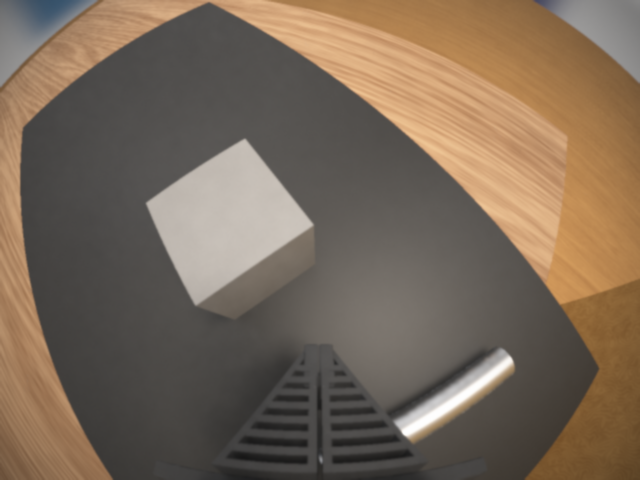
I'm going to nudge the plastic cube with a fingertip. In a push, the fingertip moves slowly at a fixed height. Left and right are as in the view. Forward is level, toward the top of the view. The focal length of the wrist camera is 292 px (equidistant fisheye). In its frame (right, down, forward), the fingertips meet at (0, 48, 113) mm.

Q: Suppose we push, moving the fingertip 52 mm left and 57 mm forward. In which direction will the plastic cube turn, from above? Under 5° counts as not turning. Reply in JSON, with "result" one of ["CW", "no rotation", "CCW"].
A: {"result": "CW"}

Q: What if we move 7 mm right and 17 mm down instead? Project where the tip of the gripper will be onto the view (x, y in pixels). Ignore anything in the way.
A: (333, 356)

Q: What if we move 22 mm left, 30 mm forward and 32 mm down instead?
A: (277, 299)
